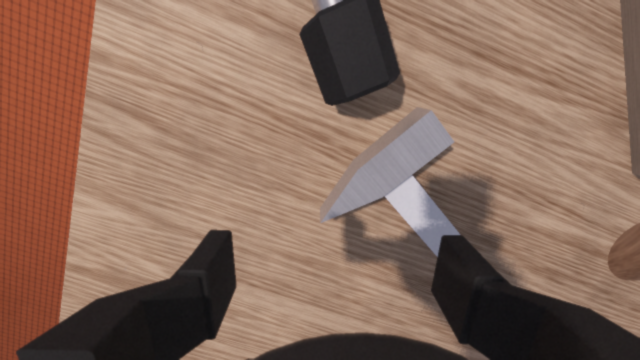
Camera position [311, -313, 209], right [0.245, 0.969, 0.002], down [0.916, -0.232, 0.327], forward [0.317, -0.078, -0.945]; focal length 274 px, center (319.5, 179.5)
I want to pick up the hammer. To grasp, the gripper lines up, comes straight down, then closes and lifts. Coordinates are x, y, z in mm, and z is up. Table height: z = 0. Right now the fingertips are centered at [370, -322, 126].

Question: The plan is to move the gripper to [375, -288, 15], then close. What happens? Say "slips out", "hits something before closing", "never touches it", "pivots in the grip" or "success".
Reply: hits something before closing

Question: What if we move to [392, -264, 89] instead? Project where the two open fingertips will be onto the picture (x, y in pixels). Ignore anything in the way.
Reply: [382, 226] and [527, 229]

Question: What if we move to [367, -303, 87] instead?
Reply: [293, 196] and [442, 200]

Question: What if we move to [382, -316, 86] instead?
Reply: [275, 229] and [417, 232]

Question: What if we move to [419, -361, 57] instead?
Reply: [234, 270] and [342, 272]
